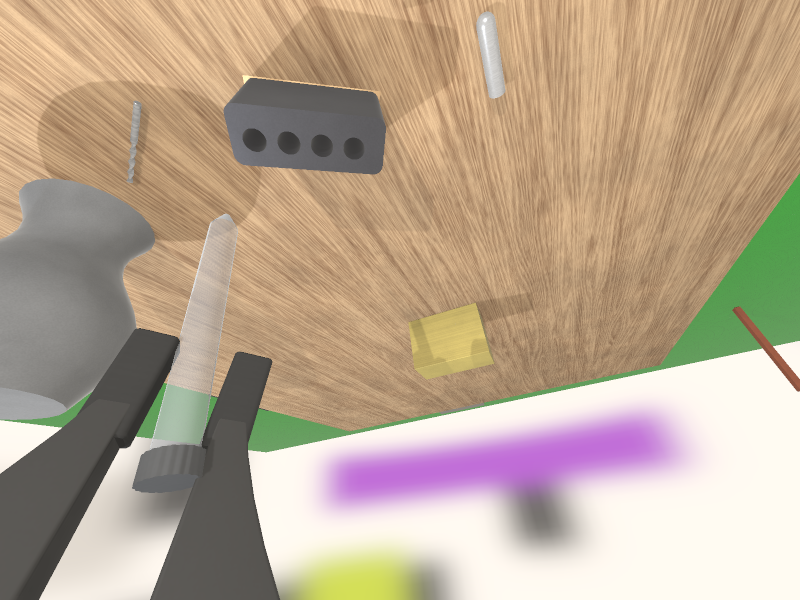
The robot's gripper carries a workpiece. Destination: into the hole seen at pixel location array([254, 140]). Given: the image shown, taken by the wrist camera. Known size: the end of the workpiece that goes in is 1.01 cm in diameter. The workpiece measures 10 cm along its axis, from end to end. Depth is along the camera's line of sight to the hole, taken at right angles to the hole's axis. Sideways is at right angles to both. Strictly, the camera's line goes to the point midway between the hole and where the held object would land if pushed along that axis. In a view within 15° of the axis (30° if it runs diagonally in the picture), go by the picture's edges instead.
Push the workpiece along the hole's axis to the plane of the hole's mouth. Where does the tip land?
(248, 169)

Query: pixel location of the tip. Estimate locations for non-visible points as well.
(226, 216)

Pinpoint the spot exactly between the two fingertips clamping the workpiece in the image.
(208, 351)

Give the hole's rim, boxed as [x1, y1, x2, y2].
[242, 128, 266, 151]

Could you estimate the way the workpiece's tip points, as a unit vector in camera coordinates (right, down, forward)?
[-0.22, -0.74, 0.63]

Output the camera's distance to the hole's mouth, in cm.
18.4 cm

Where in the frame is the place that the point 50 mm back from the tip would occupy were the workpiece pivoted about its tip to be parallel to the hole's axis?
(185, 303)

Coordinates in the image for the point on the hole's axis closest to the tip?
(232, 183)

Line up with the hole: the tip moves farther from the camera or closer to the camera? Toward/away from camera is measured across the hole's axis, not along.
closer

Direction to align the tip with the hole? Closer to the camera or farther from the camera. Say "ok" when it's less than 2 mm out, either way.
closer

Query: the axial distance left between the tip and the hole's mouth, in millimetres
44 mm

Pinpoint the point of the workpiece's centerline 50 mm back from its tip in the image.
(207, 307)

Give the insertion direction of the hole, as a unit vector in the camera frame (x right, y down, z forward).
[-0.12, -0.72, 0.69]

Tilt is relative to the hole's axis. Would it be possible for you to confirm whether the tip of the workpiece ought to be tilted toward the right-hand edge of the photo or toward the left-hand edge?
It ought to be tilted toward the right-hand edge.

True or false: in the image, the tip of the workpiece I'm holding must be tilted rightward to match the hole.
True
